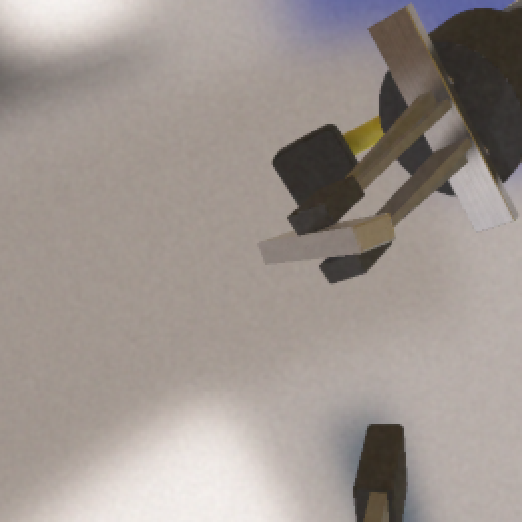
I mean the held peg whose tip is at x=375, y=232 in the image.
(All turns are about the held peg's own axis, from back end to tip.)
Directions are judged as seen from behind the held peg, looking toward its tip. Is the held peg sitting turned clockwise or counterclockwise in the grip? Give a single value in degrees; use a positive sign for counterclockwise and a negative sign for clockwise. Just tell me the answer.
15.3

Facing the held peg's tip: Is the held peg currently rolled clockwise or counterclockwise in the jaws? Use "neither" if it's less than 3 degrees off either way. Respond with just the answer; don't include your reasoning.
clockwise

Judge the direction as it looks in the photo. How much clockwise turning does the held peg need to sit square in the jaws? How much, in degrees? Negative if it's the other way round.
-15.3

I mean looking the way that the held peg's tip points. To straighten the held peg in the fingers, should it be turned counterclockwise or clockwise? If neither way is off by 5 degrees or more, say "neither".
clockwise

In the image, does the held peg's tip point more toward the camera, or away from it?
toward
